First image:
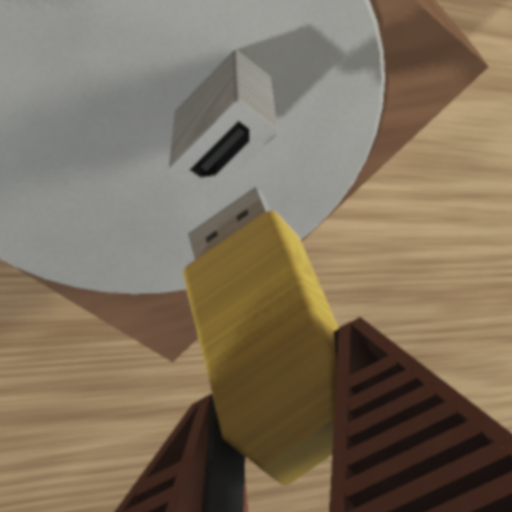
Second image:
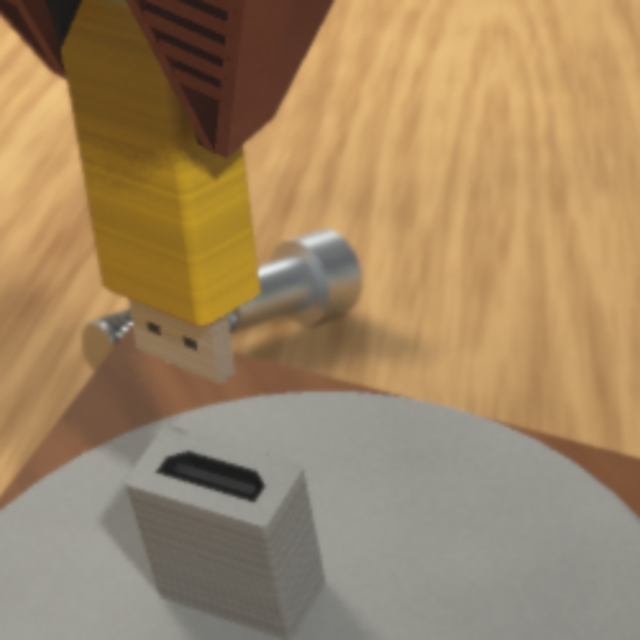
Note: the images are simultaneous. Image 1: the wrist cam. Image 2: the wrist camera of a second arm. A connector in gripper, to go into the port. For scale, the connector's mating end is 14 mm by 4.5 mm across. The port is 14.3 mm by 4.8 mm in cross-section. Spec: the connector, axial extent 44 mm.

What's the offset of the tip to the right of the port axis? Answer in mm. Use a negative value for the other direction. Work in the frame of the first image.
0.9

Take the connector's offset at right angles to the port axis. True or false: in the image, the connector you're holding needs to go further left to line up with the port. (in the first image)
True

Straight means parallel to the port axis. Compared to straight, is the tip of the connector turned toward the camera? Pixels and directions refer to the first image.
Yes

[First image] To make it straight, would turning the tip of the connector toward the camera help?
No

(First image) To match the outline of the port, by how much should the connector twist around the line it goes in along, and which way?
Anticlockwise, 15°.
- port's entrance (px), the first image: (222, 152)
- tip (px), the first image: (228, 216)
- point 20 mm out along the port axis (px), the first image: (223, 216)
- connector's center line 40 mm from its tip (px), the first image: (298, 423)
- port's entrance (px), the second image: (213, 474)
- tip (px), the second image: (190, 359)
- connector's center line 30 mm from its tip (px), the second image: (155, 121)
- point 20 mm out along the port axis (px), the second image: (184, 359)
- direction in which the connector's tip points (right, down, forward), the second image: [0.12, 0.84, 0.53]
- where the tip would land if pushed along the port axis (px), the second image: (217, 467)
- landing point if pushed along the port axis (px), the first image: (227, 155)
